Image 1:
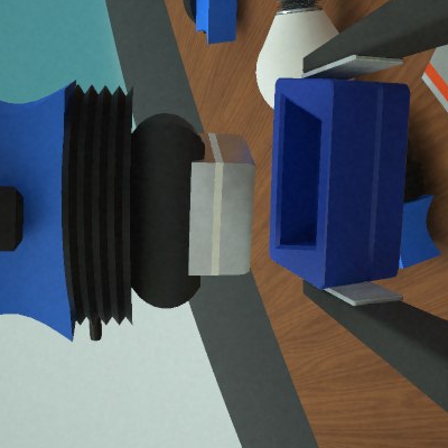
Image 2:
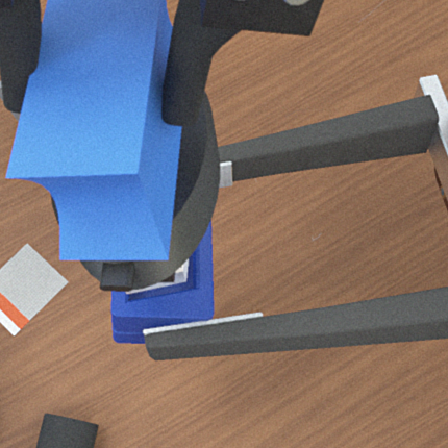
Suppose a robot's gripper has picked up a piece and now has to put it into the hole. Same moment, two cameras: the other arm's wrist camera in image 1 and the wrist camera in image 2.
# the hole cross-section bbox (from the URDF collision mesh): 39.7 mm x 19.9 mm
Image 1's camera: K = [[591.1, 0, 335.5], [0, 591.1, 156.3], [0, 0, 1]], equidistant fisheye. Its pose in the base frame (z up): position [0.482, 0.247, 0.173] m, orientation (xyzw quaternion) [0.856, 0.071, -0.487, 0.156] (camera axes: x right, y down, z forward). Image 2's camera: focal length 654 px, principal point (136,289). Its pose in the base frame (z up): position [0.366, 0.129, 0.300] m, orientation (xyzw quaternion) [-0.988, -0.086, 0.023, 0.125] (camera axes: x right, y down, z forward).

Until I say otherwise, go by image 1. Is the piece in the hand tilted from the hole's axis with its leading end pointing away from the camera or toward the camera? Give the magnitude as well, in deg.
Toward, 12 degrees

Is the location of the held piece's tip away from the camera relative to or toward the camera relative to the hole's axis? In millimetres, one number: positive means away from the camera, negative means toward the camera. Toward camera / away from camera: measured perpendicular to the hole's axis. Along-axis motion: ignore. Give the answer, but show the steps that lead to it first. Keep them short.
Image 1: leading end at (246,210), hole at (296,178)
Image 2: leading end at (162,240), hole at (163,240)
Let g be the gap along the axis, d the offset away from image 1's camera, and s the offset downward in image 1
s ≈ 7.2 mm
In image 1 it looks 12.6 mm out along the axis: 0.88 g + 0.47 d - 0.01 s = 12.6
In image 2 it looks -0.1 mm across the axis (right is positive): -0.96 d + 0.28 s = -0.1
Solving: g = 13.2 mm, d = 2.2 mm
=> +2.2

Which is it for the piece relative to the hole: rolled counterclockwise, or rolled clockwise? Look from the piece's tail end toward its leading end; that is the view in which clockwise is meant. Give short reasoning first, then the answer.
Across its leading end, its midline runs from (243,271) to (250,146)
Matched to the hole, that would run from (244,273) to (249,145)
So it's rolled about 5° clockwise
=> Clockwise

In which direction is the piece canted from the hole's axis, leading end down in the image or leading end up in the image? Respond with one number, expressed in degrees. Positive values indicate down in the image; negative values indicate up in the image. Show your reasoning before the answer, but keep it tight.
Leading end at (246,210)
50 mm back along its center line: (39,207)
If it were straight, that would be at (37,222)
The difference has a component of 13.4 px up in the image
At about 4.47 px/mm, that's 13.4 / 4.47 = 3.0 mm
Its tail end leans asin(3.0 / 50) = 3° that way, so its leading end points down in the image
=> +3

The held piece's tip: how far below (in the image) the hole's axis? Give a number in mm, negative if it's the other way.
+7.2

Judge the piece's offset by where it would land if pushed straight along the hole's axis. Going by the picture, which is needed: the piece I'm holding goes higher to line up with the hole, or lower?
higher
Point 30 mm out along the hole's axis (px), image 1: (181,183)
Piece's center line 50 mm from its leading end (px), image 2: (121,122)
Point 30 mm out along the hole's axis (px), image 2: (168,183)
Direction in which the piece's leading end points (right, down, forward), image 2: [0.21, 0.43, 0.88]
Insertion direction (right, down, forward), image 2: [-0.01, 0.42, 0.91]
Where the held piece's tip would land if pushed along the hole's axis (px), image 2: (160,262)
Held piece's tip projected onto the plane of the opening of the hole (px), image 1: (294,207)
